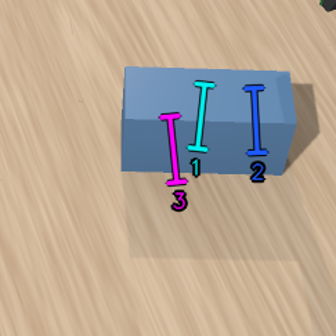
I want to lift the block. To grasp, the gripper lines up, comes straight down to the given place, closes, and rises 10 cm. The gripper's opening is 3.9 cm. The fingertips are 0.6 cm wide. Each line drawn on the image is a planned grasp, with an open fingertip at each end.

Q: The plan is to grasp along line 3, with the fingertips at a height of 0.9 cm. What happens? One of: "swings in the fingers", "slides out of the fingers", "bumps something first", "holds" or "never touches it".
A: bumps something first
